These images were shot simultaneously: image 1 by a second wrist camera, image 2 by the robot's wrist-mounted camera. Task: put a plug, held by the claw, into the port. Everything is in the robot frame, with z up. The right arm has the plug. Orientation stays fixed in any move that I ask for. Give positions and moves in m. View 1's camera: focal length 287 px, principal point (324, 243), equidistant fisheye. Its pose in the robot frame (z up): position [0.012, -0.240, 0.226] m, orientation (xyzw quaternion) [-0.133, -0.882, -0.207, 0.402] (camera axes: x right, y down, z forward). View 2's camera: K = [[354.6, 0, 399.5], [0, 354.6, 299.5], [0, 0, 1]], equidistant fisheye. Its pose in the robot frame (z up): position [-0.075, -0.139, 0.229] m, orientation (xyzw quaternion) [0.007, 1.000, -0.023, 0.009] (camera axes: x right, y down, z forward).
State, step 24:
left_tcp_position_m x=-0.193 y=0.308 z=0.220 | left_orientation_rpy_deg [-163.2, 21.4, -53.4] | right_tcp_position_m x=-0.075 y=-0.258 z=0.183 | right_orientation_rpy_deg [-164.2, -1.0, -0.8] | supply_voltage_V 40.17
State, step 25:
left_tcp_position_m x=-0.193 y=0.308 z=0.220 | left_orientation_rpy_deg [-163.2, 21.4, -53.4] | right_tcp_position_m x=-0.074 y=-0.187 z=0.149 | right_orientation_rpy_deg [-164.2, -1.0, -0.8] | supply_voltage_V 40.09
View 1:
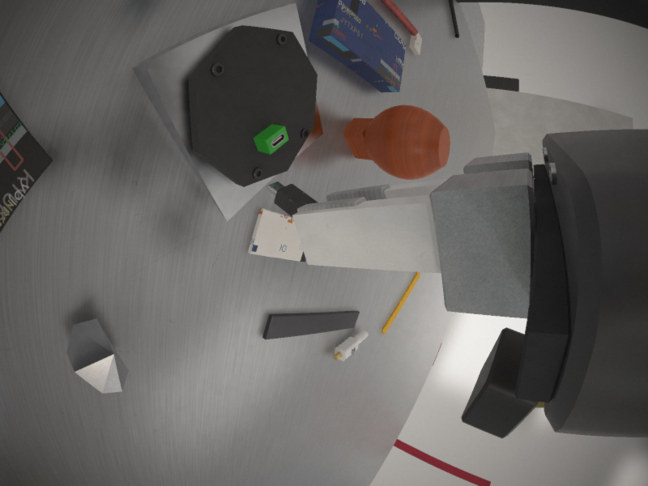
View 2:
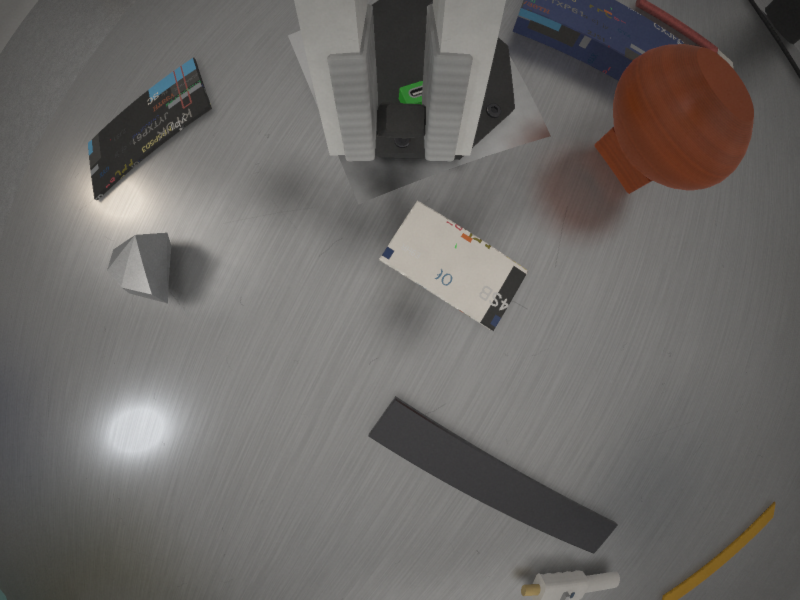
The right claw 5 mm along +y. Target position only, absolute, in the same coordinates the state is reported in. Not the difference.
x=-0.074 y=-0.182 z=0.149
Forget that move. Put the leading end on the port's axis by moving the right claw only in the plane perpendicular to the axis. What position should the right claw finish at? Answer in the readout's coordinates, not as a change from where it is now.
x=-0.086 y=-0.205 z=0.151
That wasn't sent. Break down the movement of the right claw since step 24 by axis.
x=0.001 y=0.071 z=-0.034
